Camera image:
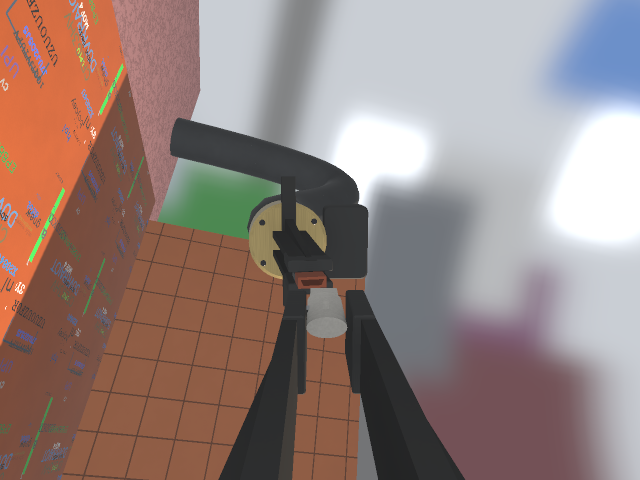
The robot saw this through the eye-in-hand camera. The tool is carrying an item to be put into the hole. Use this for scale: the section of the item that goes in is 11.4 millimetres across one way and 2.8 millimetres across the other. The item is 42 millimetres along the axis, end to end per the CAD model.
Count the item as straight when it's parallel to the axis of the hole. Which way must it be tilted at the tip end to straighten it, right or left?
left

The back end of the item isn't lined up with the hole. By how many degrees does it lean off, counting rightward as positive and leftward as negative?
-9°

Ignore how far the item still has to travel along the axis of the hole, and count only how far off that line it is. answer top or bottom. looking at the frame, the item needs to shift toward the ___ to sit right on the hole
bottom

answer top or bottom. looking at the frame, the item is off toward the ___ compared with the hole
top

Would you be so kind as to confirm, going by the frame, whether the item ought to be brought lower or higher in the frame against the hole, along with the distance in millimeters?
Lower, 3.9 mm
